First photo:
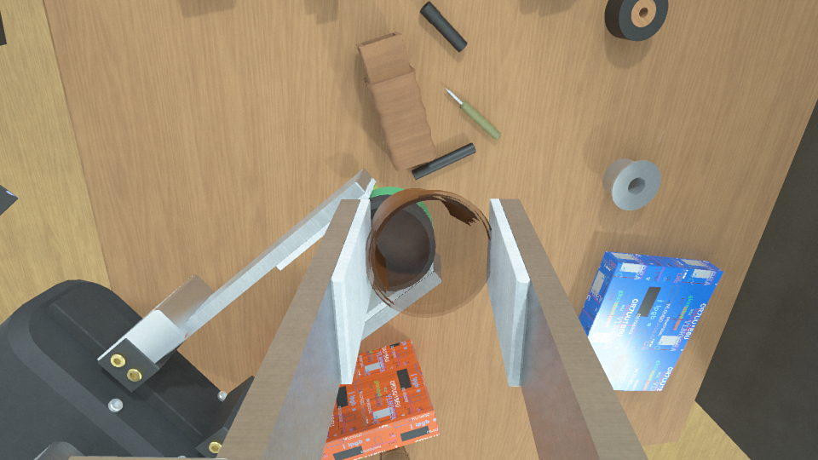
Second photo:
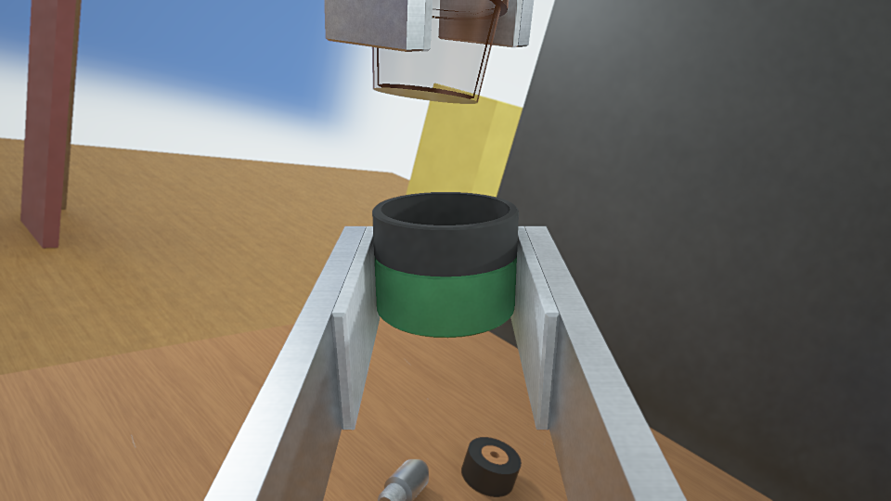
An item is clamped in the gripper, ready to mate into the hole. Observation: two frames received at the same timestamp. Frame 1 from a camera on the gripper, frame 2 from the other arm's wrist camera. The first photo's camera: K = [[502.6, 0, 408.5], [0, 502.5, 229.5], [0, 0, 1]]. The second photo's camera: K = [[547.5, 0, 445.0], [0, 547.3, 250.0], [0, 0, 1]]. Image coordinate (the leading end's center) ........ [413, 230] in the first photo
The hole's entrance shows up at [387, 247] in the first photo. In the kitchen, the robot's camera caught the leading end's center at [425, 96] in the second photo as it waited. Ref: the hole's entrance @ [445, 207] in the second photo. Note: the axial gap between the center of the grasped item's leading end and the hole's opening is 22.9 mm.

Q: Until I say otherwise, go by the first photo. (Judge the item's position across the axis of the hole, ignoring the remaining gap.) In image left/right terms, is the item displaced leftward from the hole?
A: No
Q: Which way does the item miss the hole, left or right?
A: right
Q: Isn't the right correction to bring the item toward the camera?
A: No
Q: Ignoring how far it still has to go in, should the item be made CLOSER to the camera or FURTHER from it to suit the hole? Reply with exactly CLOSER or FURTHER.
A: FURTHER
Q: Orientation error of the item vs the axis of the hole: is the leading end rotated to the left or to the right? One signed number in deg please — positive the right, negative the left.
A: -11
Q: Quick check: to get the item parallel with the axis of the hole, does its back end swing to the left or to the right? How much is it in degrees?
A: 11 degrees left
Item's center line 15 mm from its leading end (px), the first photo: [425, 247]
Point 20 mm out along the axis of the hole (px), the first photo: [385, 268]
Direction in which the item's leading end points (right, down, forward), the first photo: [-0.19, -0.28, 0.94]
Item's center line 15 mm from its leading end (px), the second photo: [433, 28]
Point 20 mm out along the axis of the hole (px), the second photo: [445, 114]
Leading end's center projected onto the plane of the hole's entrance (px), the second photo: [426, 192]
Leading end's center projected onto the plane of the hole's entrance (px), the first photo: [412, 210]
